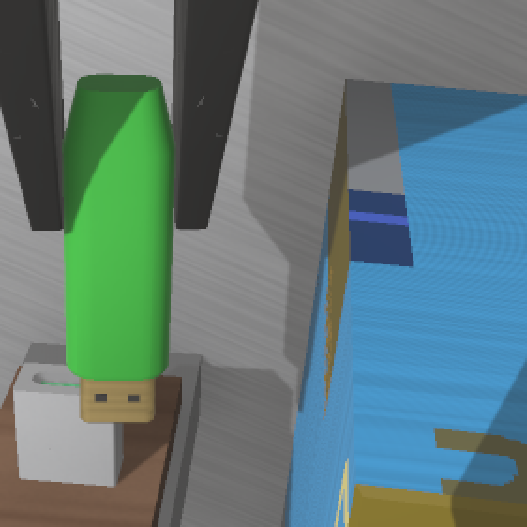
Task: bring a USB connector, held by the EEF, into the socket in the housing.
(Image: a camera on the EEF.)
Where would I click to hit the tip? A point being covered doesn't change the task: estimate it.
[116, 418]
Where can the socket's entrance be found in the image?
[68, 379]
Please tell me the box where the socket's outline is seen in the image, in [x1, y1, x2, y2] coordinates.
[32, 371, 104, 387]
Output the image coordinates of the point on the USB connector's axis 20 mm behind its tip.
[118, 253]
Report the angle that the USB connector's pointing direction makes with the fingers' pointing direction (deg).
19.3°
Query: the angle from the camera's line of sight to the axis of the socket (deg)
57.9°
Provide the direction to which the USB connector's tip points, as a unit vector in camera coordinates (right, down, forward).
[-0.02, 0.87, 0.50]
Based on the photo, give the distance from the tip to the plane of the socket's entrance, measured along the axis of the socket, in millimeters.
1.2 mm
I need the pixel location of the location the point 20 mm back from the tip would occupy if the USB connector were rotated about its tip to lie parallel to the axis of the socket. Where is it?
[114, 256]
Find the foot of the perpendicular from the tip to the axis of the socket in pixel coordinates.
[67, 371]
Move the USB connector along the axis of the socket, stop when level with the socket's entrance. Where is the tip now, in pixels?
[117, 427]
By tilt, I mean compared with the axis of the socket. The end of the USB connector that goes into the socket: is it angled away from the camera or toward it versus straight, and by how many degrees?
Toward the camera, 2.2°
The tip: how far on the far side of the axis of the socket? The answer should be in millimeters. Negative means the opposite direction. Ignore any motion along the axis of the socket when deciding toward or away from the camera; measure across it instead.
-10.3
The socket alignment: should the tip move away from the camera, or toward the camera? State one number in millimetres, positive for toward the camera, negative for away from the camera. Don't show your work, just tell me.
-10.3
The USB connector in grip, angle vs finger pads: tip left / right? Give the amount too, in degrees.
left, 1.1°
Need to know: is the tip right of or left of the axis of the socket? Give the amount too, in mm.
right, 5.5 mm
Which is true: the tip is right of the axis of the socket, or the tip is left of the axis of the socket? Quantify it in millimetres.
right, 5.5 mm
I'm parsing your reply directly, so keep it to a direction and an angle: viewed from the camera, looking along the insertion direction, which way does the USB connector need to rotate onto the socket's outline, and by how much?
clockwise 9.1°
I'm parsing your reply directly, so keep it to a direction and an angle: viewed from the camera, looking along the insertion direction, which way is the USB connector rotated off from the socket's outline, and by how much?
counterclockwise 9.1°
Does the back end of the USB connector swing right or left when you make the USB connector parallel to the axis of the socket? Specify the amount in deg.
left, 1.2°
